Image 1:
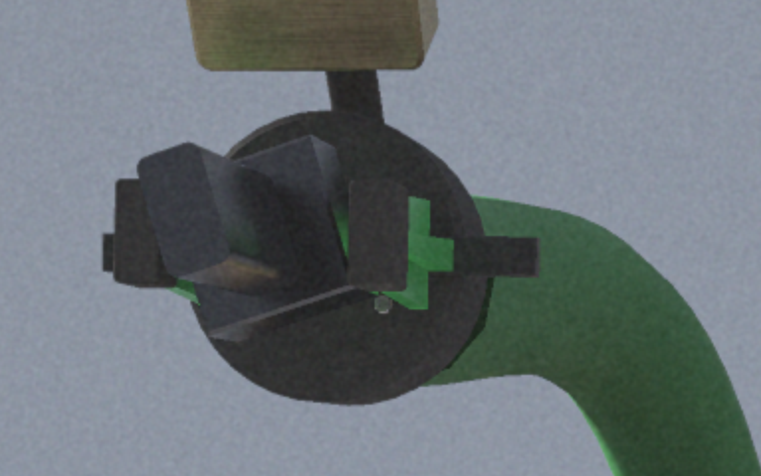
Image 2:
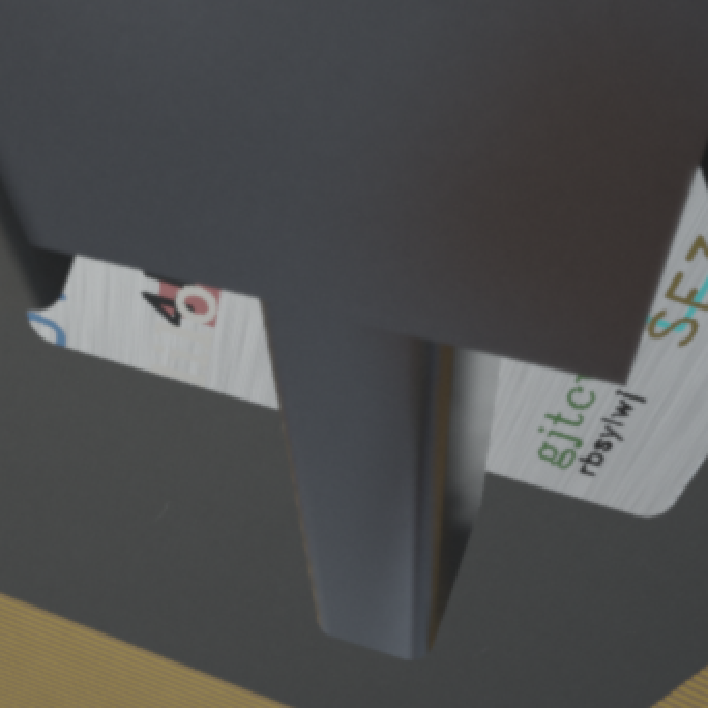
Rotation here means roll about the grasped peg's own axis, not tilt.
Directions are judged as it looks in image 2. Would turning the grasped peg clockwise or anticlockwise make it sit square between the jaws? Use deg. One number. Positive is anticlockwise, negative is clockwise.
+19
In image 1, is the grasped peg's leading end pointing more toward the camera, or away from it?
Toward
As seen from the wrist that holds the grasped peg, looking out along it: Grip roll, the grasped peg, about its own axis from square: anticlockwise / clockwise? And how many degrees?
Clockwise, 19°
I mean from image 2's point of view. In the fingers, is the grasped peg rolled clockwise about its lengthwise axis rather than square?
Yes
